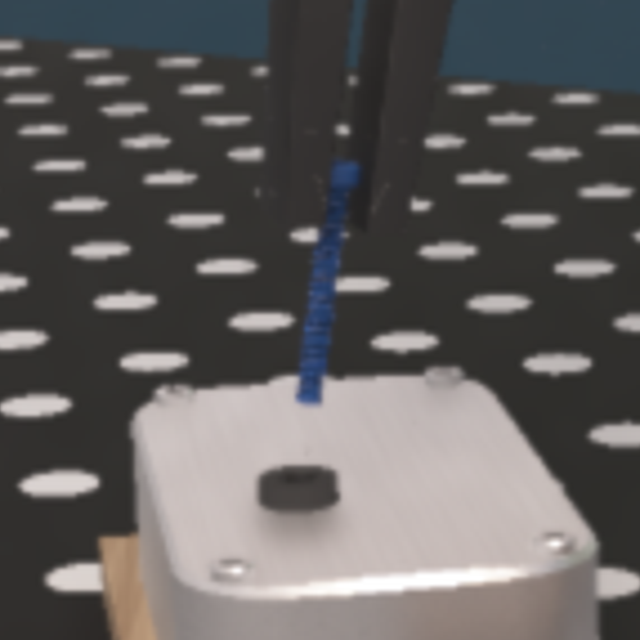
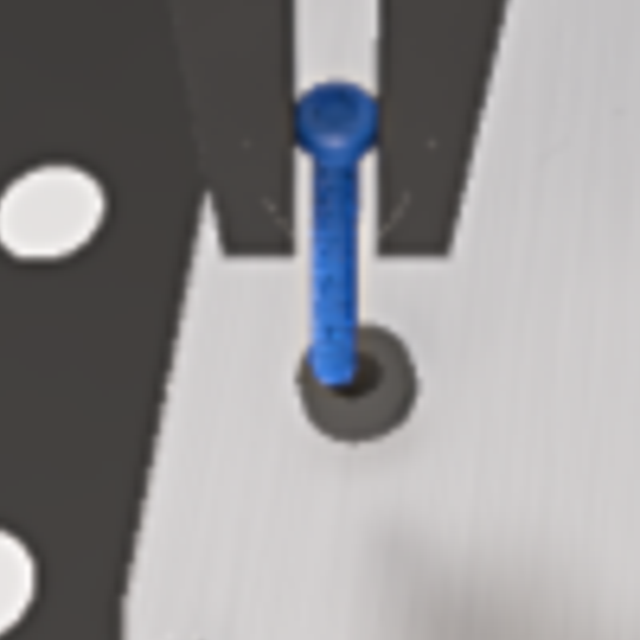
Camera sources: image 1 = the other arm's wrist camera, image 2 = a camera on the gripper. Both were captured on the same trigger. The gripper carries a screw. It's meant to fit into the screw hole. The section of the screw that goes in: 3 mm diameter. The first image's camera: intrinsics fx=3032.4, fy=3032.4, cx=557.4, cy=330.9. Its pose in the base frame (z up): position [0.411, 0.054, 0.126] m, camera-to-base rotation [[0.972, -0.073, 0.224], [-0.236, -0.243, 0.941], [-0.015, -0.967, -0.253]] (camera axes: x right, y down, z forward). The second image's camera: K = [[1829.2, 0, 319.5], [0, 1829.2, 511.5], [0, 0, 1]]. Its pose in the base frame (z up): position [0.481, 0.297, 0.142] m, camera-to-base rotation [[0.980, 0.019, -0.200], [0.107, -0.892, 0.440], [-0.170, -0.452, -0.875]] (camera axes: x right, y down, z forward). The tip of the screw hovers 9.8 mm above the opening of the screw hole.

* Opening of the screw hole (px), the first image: (297, 476)
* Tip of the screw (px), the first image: (308, 402)
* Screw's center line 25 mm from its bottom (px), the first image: (338, 169)
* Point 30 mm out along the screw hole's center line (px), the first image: (287, 205)
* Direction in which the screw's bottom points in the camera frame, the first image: [-0.14, 0.97, 0.18]
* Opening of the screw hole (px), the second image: (354, 373)
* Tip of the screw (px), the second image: (333, 366)
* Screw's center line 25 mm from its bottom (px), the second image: (336, 118)
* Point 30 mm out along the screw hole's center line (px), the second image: (275, 108)
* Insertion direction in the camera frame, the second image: [0.17, 0.45, 0.88]
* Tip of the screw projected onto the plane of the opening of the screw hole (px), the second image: (355, 437)
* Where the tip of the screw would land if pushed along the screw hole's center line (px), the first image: (311, 490)

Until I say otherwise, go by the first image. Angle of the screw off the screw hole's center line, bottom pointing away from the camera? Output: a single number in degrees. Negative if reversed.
-4

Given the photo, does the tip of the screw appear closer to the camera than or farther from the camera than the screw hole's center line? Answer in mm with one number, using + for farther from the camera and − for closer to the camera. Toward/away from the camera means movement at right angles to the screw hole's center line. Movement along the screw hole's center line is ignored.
-5

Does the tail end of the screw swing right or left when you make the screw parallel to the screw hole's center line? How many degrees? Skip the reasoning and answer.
Left, 9 degrees

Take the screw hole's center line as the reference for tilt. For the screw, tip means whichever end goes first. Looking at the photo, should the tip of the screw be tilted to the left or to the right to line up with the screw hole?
To the right.

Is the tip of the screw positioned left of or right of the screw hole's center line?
Right

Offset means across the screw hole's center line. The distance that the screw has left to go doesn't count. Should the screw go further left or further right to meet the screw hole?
left
